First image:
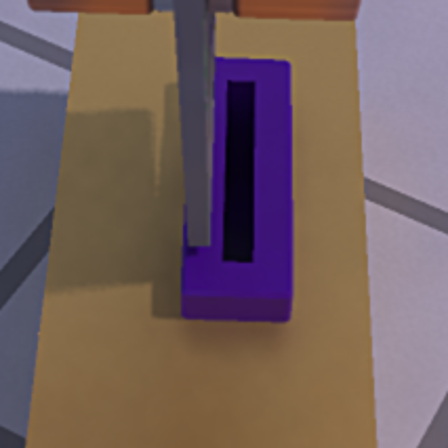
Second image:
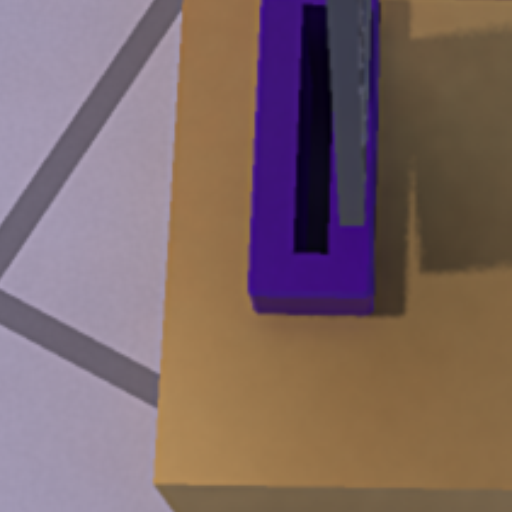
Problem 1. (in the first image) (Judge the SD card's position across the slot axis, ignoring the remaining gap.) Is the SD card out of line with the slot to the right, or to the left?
left

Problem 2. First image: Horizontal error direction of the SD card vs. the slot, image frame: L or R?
L

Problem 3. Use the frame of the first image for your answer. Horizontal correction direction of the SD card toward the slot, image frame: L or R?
R

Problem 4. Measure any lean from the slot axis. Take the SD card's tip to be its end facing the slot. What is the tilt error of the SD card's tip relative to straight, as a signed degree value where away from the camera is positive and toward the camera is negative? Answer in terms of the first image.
+7°
